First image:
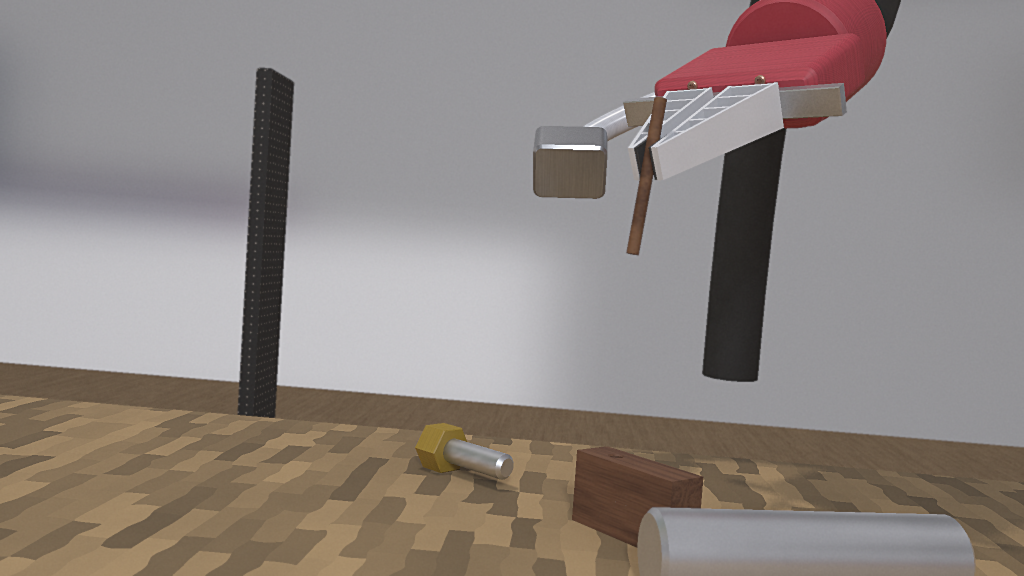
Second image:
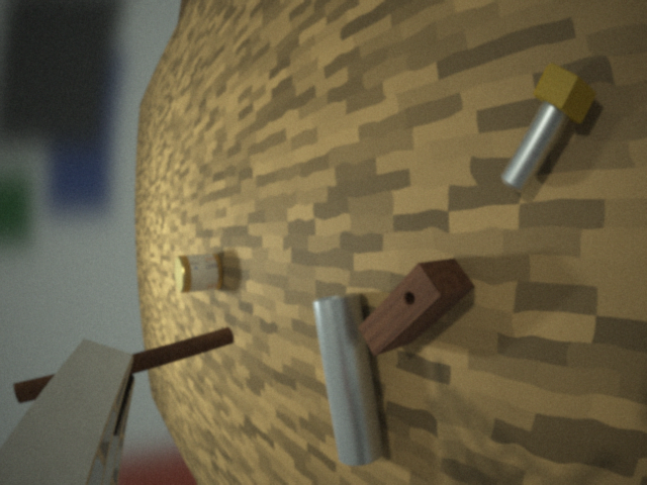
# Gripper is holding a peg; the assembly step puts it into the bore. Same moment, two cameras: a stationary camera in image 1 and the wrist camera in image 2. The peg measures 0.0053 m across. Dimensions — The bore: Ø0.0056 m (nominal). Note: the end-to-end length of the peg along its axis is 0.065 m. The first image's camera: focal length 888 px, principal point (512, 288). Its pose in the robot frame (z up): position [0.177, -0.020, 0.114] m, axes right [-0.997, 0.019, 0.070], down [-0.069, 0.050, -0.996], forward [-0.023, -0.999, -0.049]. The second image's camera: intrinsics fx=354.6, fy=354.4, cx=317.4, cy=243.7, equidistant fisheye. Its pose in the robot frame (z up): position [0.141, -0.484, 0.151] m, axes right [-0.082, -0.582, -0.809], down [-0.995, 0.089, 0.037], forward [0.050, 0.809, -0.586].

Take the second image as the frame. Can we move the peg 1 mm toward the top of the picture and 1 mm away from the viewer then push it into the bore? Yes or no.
No. Tilt the peg's back end 7.6 deg toward the top of the picture and 3.8 deg away from the viewer, pivoting on its tip. Then make that move, and guide it straight in.
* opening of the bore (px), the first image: (616, 455)
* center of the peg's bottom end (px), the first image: (632, 254)
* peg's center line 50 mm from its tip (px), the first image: (654, 134)
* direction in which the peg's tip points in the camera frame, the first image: [-0.18, 0.98, -0.04]
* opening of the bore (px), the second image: (409, 298)
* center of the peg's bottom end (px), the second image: (229, 335)
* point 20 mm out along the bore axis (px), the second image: (377, 305)
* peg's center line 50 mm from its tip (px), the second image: (67, 381)
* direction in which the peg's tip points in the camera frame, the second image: [0.74, -0.15, 0.66]
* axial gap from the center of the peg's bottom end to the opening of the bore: 83 mm
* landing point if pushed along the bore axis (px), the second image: (410, 299)
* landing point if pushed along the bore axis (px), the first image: (617, 455)
